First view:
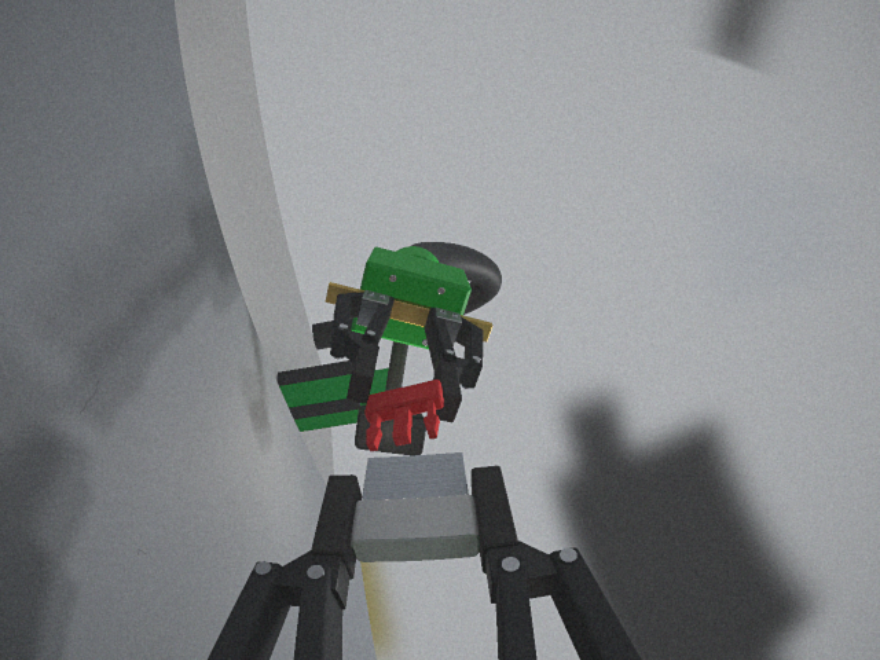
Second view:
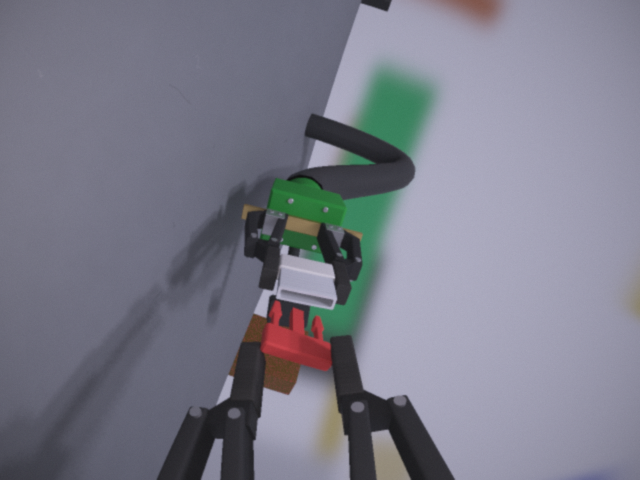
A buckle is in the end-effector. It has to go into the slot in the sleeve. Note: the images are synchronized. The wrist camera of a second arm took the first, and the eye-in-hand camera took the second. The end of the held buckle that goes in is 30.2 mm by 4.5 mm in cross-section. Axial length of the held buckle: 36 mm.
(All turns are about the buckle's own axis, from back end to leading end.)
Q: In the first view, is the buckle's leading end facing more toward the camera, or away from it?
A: Toward
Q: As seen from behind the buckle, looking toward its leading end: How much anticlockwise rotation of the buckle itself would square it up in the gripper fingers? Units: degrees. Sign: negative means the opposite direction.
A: 30
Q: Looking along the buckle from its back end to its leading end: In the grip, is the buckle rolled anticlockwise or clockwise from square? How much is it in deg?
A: 30 degrees clockwise
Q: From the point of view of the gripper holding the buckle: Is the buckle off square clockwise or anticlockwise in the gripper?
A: Clockwise
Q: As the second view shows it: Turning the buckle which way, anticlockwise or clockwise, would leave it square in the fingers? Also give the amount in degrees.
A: 30 degrees anticlockwise
